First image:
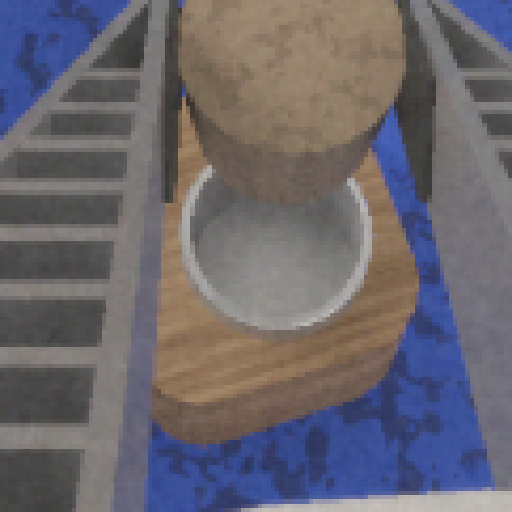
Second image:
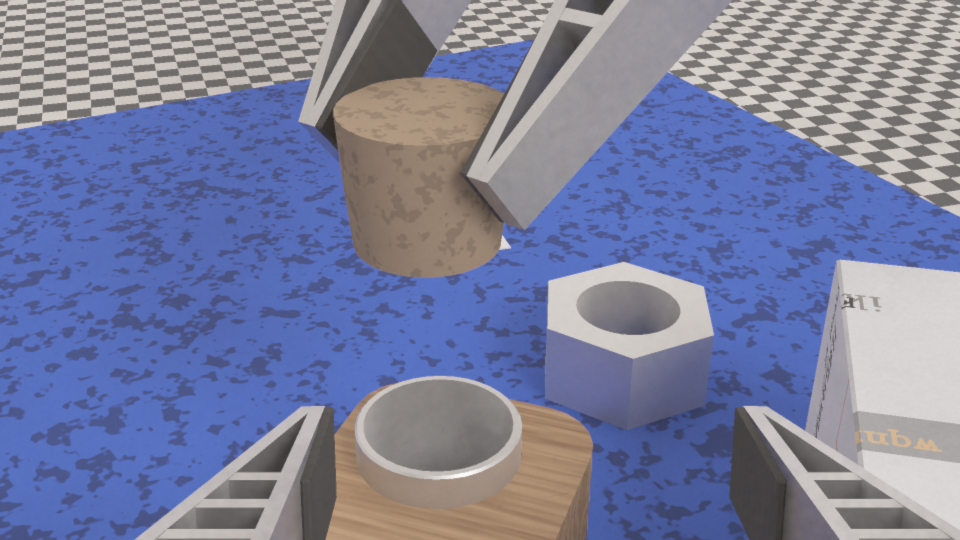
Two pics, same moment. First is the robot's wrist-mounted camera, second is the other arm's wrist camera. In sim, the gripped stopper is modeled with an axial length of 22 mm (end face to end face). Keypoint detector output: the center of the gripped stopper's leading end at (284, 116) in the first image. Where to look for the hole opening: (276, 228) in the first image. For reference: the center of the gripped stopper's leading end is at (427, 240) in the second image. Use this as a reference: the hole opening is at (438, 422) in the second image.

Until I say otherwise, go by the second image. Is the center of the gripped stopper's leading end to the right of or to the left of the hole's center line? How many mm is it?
1.3 mm left

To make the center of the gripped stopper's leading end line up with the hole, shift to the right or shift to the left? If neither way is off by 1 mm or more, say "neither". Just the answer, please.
Right
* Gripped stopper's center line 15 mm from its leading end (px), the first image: (288, 69)
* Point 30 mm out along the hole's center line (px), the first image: (284, 156)
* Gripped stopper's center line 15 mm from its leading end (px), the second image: (425, 154)
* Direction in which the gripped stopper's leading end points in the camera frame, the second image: [-0.01, 0.87, 0.49]
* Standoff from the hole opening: 38.0 mm
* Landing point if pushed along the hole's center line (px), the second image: (431, 430)
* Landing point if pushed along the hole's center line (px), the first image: (274, 212)

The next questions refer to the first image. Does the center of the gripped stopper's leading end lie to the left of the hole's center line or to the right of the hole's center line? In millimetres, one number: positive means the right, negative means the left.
-0.6
